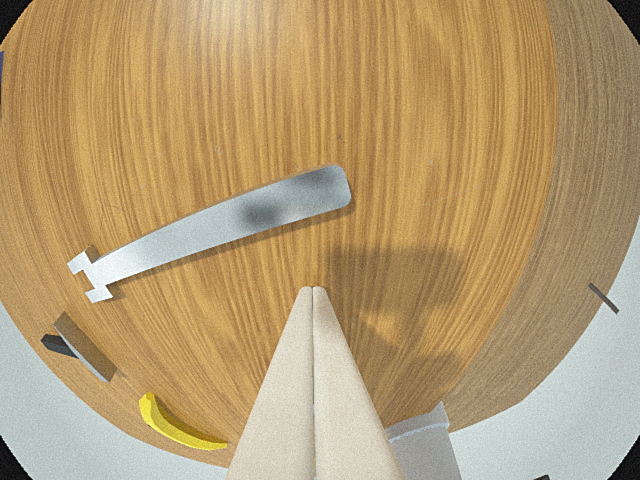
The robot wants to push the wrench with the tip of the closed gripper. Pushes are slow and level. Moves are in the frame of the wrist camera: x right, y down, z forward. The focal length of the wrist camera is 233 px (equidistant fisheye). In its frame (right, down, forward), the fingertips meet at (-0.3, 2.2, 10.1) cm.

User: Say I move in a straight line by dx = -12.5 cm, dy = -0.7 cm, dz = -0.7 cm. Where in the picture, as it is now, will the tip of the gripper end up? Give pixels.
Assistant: (101, 266)

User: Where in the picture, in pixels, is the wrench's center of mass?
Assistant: (144, 251)

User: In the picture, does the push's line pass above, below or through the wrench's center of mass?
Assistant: Below it

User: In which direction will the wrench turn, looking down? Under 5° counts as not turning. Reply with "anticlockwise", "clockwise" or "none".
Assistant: clockwise

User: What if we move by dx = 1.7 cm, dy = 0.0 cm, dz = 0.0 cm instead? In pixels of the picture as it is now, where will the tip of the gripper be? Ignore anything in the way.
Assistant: (350, 290)

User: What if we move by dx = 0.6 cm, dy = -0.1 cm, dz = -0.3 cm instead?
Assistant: (326, 289)

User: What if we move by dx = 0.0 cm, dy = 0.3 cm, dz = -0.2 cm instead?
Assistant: (312, 297)
